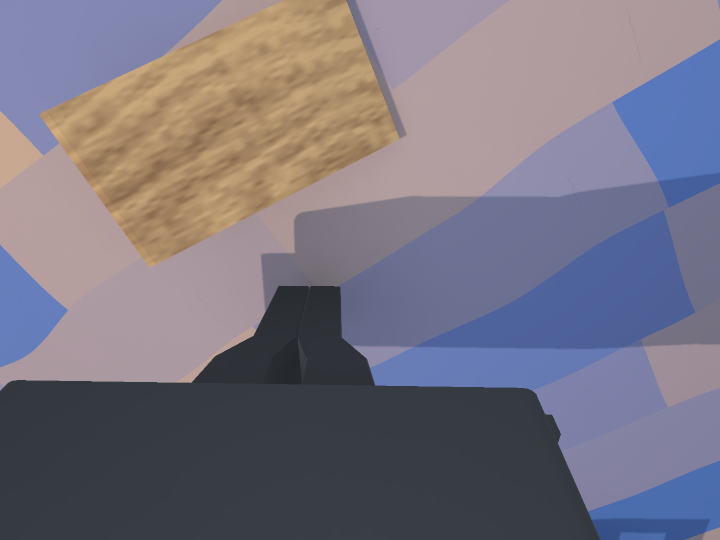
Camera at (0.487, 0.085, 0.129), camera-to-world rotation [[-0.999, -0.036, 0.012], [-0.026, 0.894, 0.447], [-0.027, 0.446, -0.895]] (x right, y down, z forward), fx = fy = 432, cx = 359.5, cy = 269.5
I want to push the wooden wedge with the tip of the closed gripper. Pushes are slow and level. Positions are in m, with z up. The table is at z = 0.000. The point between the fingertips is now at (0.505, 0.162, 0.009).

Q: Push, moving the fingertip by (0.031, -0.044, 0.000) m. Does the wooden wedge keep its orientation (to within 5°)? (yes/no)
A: no

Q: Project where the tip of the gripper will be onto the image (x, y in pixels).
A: (198, 176)

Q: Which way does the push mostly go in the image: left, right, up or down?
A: up

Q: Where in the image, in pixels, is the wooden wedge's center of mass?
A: (213, 139)
